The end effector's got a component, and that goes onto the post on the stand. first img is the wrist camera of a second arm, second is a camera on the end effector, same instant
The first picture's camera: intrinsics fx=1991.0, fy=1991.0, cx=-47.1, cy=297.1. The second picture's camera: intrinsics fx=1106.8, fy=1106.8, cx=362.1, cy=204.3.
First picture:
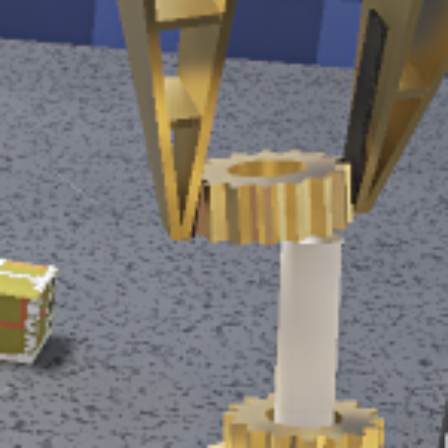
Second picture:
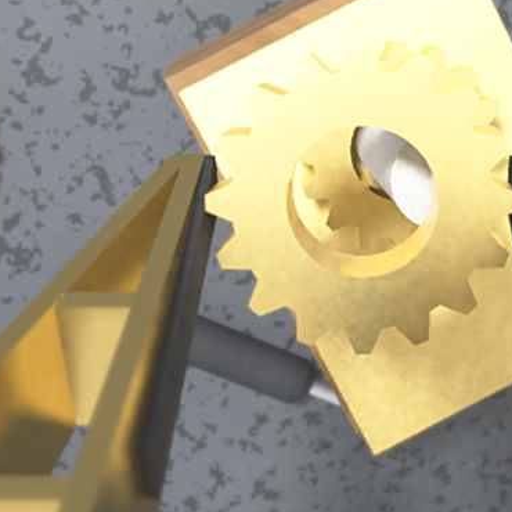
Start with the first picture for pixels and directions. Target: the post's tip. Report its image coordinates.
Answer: x=312, y=237

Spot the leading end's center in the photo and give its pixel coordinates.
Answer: x=268, y=224

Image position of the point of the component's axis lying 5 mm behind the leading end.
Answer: x=267, y=194

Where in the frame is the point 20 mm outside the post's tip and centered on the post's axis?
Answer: x=317, y=113

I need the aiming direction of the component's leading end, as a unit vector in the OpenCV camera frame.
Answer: [0.08, 0.96, 0.27]

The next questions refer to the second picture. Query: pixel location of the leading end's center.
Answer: x=362, y=187

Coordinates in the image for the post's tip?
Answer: x=441, y=179

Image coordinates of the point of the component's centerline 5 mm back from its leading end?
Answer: x=362, y=195

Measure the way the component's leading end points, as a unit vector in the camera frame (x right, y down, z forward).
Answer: [0.00, -0.15, 0.99]

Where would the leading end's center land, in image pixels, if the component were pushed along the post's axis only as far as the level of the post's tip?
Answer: x=360, y=184

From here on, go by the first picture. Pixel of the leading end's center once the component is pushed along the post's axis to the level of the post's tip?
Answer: x=268, y=240

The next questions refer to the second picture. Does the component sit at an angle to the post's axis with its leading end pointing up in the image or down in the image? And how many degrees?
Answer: 0°

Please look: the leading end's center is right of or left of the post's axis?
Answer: left

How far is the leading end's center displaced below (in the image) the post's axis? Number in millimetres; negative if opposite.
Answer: 0

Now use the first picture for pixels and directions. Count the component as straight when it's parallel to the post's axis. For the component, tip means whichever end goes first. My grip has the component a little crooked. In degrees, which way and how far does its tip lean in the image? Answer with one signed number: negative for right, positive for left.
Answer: -4°

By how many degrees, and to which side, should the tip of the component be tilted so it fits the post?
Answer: 4° to the left
